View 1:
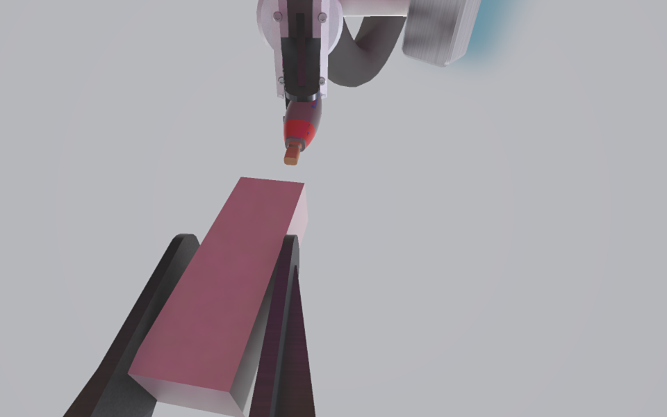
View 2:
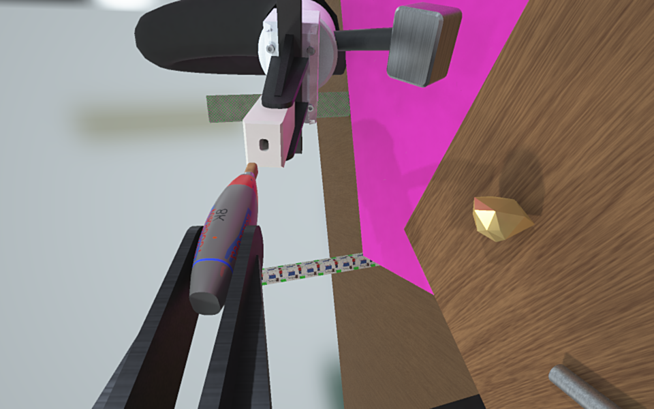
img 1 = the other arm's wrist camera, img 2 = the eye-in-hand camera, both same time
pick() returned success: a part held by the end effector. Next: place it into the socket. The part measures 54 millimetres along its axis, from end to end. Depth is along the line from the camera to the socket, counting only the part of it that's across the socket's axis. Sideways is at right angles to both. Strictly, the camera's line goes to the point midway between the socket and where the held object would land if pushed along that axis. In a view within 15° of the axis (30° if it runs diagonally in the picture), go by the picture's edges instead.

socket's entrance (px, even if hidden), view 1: (277, 197)
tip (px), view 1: (290, 161)
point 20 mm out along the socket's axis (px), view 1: (294, 158)
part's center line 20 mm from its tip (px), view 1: (299, 130)
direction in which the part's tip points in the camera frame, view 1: [-0.08, 0.69, -0.72]
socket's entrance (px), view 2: (263, 145)
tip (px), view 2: (252, 168)
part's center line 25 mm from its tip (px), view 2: (236, 214)
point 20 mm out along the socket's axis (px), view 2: (254, 166)
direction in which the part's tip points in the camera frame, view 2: [-0.01, -0.58, 0.81]
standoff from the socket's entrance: 1.89 cm
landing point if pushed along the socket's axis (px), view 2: (262, 147)
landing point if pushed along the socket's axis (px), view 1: (274, 198)
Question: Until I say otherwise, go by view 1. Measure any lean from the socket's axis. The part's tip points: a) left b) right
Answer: b
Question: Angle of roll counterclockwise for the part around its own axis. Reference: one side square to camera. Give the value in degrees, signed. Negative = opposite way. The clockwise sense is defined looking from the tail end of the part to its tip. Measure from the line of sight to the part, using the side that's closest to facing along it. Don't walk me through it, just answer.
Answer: -16
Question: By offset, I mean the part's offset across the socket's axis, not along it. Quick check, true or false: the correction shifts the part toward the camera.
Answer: True
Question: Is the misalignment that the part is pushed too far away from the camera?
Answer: Yes
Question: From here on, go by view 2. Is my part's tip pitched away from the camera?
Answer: No.
